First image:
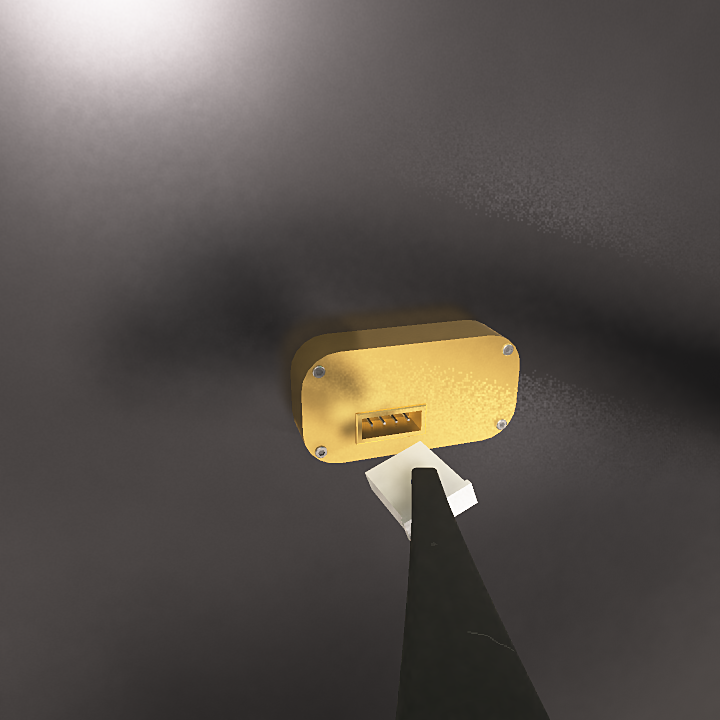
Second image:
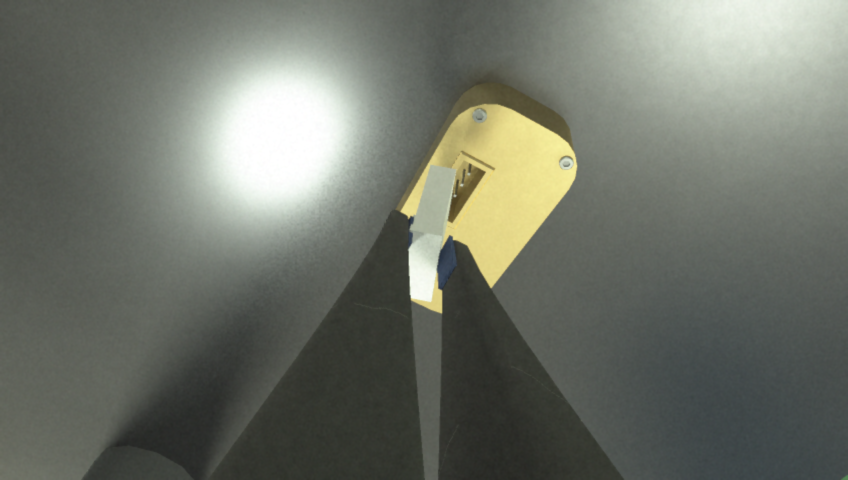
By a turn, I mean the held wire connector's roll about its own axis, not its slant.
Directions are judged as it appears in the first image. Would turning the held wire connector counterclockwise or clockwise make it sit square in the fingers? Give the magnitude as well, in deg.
clockwise, 20°

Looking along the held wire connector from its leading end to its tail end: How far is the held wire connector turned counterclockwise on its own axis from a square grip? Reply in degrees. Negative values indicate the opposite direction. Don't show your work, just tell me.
-20

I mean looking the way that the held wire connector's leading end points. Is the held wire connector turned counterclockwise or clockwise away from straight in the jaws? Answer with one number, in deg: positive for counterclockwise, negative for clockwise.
+20

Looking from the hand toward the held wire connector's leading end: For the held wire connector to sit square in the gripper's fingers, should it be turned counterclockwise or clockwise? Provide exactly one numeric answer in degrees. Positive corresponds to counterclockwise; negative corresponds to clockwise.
-20
